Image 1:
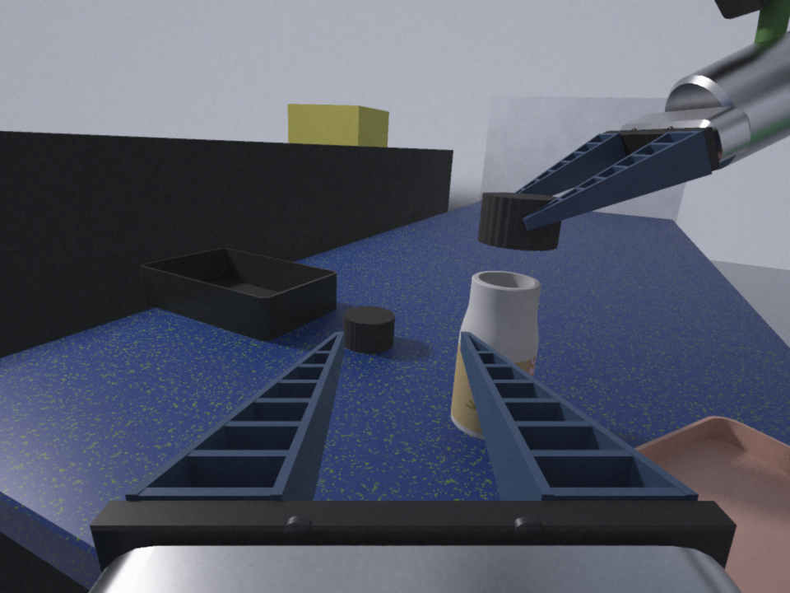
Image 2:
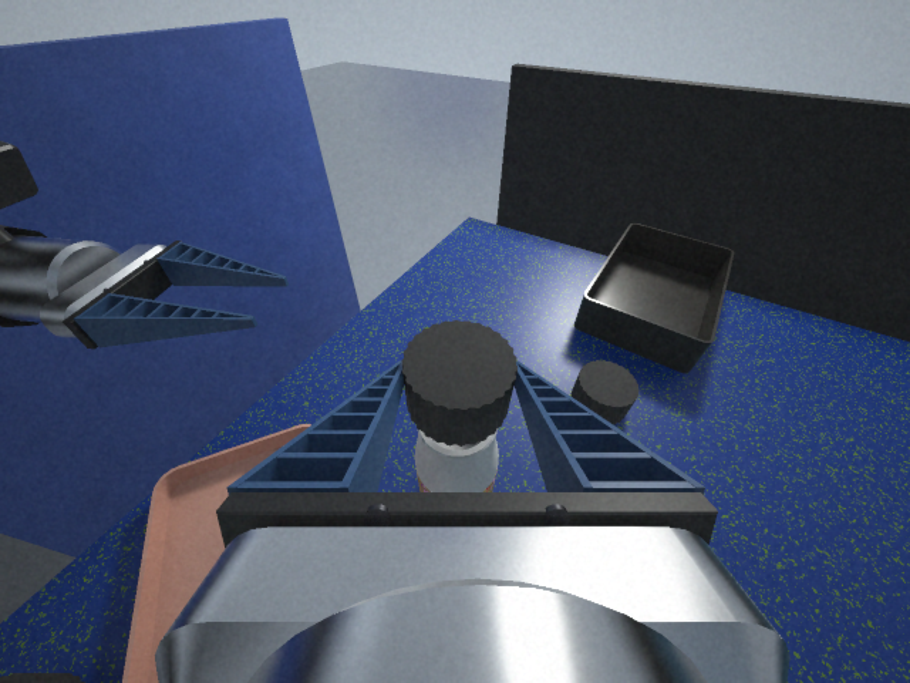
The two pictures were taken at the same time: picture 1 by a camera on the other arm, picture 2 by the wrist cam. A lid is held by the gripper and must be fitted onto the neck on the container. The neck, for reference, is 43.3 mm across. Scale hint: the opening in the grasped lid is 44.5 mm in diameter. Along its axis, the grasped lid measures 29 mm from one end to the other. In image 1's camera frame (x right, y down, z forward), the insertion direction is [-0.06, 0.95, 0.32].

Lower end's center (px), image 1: [516, 243]
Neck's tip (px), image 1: [506, 279]
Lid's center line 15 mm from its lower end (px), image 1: [520, 218]
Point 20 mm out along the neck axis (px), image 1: [510, 248]
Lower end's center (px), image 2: [457, 398]
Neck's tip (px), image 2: [457, 418]
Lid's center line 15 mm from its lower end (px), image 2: [458, 379]
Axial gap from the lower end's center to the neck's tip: 23.8 mm
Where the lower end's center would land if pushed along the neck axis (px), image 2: [457, 424]
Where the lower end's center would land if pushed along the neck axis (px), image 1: [511, 279]
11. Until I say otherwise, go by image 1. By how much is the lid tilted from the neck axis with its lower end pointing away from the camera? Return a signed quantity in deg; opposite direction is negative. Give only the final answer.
-1
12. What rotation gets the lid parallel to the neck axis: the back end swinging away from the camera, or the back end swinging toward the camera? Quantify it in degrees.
Toward, 1 degree
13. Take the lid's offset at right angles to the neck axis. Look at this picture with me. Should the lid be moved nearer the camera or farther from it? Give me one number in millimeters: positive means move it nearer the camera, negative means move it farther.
+1.2 mm
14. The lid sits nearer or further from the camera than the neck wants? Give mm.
Further, 1.2 mm.
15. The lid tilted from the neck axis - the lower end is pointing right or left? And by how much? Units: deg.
Right, 1 degree
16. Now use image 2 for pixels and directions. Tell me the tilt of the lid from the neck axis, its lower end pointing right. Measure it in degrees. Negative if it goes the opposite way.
-1
